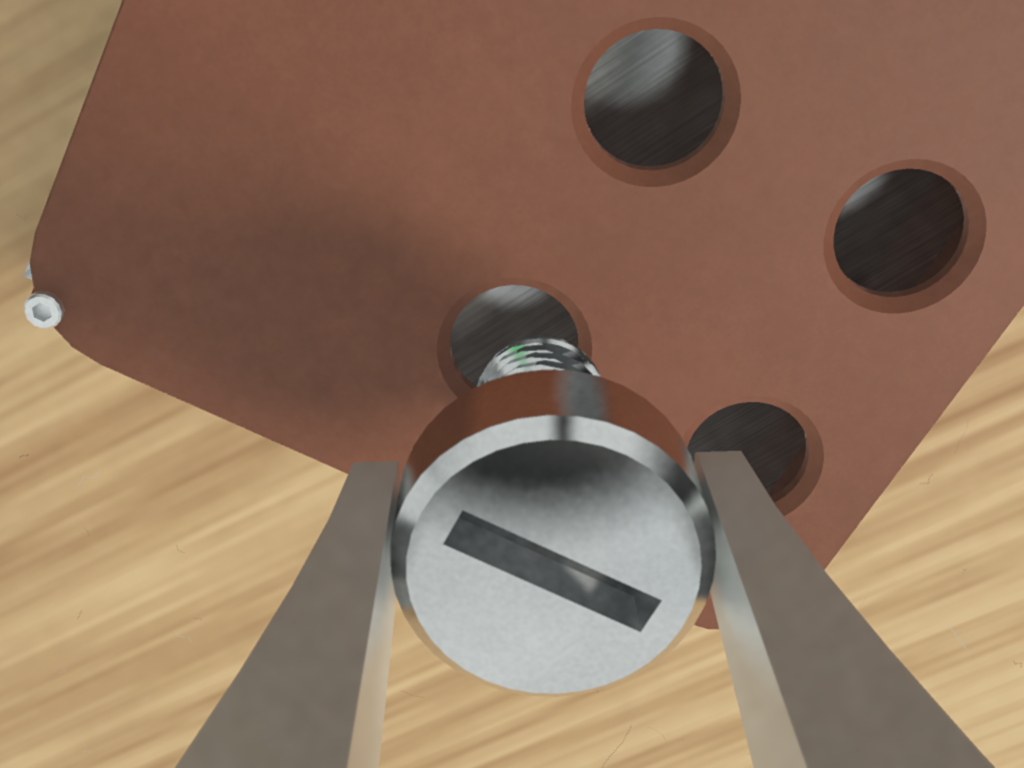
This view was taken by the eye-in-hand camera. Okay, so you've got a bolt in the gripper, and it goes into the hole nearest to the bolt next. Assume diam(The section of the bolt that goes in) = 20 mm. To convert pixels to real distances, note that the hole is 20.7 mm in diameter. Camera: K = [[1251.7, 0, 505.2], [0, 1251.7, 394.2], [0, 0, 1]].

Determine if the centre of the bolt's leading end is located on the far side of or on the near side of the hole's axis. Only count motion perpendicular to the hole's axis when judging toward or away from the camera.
Far side

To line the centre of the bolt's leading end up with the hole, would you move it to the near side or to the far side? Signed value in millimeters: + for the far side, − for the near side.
-3

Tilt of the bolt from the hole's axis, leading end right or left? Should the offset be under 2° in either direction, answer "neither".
neither

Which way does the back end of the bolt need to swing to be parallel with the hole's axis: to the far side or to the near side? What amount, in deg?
2.0° to the far side

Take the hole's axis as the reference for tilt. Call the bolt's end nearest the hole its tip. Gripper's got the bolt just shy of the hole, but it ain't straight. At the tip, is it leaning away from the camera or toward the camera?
Away
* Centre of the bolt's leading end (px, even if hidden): (540, 394)
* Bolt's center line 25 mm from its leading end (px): (546, 469)
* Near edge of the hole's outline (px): (511, 289)
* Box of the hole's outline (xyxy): [449, 290, 579, 408]
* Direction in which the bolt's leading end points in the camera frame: [0.00, -0.40, 0.92]
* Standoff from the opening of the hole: 11 mm
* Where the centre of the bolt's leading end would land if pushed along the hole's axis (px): (538, 365)
